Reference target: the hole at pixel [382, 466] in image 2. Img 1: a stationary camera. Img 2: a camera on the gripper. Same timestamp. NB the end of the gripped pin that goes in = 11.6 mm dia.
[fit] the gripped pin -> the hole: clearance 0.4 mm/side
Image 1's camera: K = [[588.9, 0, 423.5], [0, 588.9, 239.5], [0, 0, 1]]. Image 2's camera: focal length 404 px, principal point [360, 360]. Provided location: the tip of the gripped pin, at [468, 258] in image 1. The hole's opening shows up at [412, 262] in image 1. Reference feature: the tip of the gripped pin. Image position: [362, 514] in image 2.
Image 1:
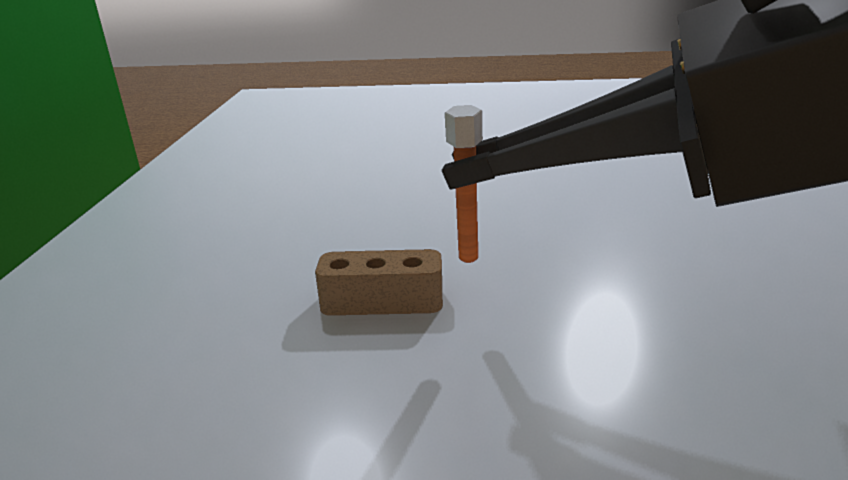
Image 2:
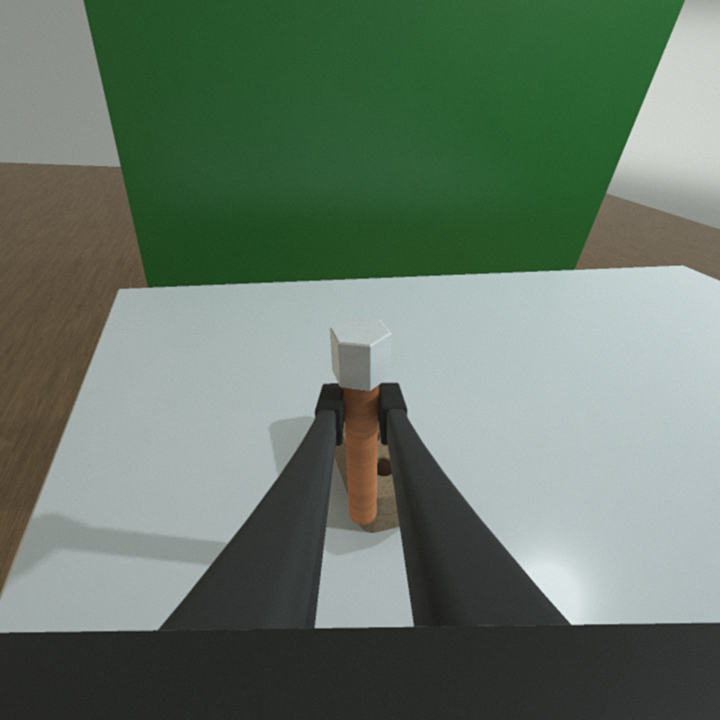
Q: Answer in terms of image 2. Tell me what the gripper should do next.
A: Swing the gripped pin's back end 6 deg to the right, pivoting on its bottom. Shift the gripped pin 5.6 mm to the right and 41.4 mm further from the camera. Then push it straight in.

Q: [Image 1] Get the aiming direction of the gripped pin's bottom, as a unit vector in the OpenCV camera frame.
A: [0.07, 0.84, 0.54]

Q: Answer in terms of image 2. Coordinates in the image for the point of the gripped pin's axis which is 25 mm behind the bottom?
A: [362, 474]

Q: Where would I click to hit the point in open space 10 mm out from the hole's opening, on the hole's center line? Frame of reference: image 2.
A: [385, 453]

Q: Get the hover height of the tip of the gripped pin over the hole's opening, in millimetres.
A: 15.1 mm

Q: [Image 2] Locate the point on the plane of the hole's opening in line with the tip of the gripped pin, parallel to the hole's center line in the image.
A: [359, 534]

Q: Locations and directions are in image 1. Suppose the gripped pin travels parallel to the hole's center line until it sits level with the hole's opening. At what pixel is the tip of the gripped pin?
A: [468, 280]

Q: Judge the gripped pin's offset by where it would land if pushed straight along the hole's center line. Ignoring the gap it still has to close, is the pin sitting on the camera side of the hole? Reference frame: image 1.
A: Yes
